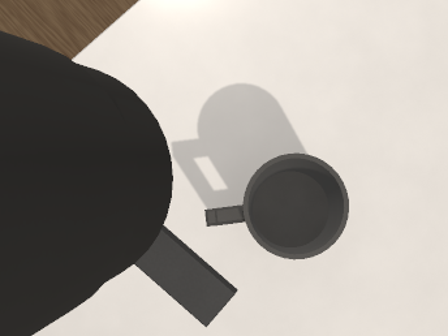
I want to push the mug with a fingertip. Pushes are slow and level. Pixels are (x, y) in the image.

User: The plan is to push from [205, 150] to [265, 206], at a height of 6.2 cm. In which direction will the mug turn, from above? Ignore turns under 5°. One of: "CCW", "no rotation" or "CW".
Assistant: CCW
